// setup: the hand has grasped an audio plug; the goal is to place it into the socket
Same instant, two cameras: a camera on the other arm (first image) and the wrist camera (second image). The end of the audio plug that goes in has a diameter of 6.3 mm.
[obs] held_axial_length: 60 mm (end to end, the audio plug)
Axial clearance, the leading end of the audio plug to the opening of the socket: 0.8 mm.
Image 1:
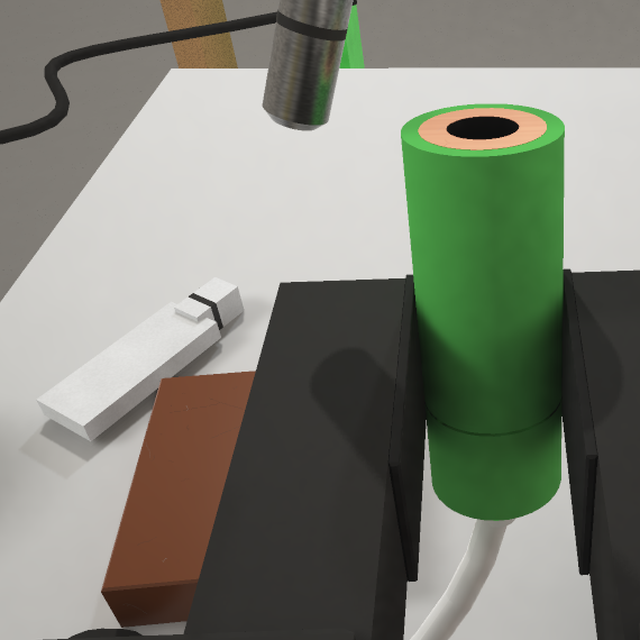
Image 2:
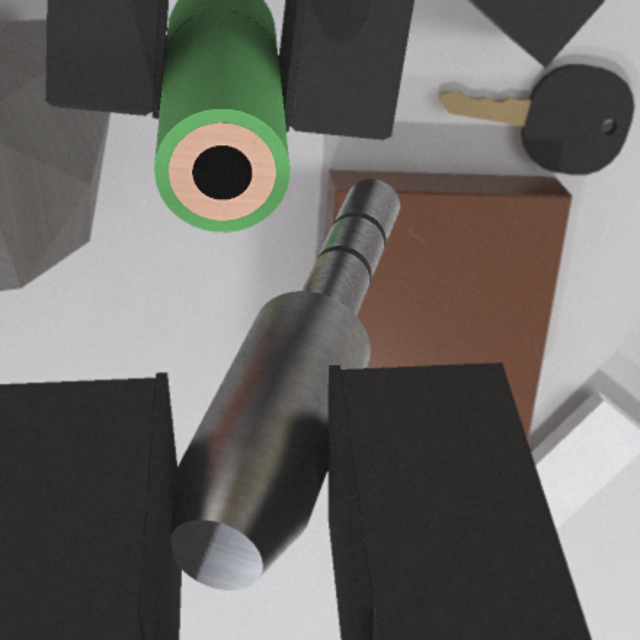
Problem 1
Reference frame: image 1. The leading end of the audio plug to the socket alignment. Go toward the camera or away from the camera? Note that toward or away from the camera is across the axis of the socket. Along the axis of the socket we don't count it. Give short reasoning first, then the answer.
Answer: Image 1: leading end at [294, 122], socket at [482, 128]
Image 2: leading end at [375, 199], socket at [222, 172]
Let g be the gap along the axis, d the offset away from image 1's camera, and s the offset to the right in image 1
s ≈ -18.0 mm
In image 1 it looks 1.2 mm out along the axis: 0.95 g + 0.31 d + 0.03 s = 1.2
In image 2 it looks 3.0 mm out along the axis: 0.45 g + 0.89 d + 0.02 s = 3.0
Solving: g = 0.7 mm, d = 3.4 mm
Answer: Toward
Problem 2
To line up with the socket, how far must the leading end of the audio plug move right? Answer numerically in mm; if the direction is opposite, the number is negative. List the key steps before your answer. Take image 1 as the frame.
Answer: Leading end at [294, 122], socket at [482, 128]
Gap along the axis ≈ 0.8 mm
Pushed straight in, it lands at [295, 130]
Its miss has a component of 186.7 px left
Scale that way ≈ 10.38 px/mm
Offset = 186.7 / 10.38 = 18.0 mm
Answer: 18.0
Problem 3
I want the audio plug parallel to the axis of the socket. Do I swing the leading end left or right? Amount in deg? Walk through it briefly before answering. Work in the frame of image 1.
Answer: Leading end at [294, 122]
10 mm back along its center line: [313, 18]
If it were straight, that would be at [277, 14]
The difference has a component of 34.8 px right
At about 11.13 px/mm, that's 34.8 / 11.13 = 3.1 mm
Its back end leans asin(3.1 / 10) = 18° that way, so its leading end points left
Answer: Right, 18 deg
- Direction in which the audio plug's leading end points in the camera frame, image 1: [-0.28, 0.85, 0.44]
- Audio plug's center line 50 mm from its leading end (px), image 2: [252, 474]
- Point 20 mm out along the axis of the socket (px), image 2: [222, 263]
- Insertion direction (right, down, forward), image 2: [-0.04, -0.63, 0.77]
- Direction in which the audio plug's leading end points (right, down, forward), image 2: [0.27, -0.61, 0.74]
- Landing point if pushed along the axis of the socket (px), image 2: [374, 196]
